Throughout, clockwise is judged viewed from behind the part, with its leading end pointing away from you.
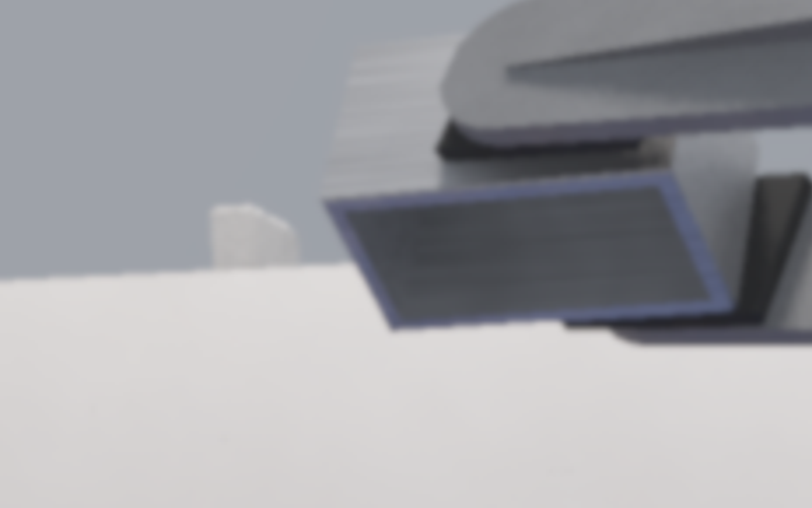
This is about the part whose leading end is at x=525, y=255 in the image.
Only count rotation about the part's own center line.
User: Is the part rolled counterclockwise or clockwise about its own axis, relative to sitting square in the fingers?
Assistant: Counterclockwise

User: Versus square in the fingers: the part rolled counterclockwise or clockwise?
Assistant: Counterclockwise
